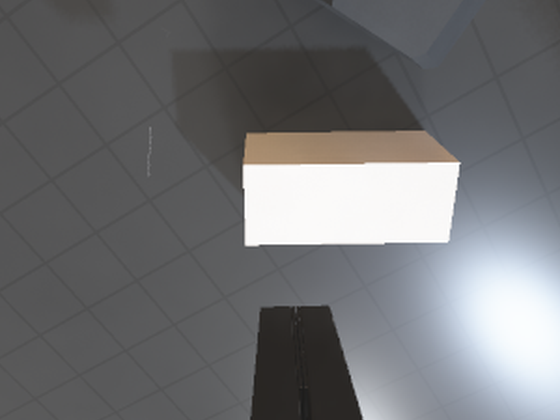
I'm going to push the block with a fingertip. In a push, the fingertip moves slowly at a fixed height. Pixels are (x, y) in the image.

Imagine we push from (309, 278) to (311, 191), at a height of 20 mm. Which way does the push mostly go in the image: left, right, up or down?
up

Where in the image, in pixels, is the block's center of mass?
(341, 184)

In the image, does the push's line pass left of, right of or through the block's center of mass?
Left of it

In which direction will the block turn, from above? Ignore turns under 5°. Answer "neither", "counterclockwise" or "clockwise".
clockwise
